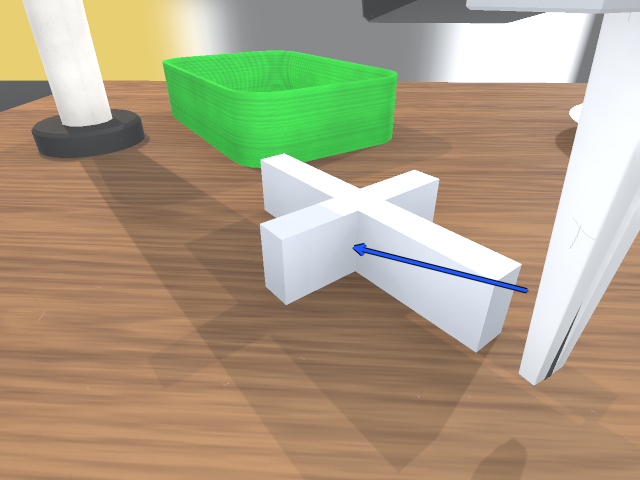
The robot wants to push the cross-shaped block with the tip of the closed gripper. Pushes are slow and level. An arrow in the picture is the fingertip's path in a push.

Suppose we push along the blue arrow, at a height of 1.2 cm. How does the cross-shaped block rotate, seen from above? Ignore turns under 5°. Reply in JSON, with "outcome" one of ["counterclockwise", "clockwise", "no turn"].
{"outcome": "clockwise"}
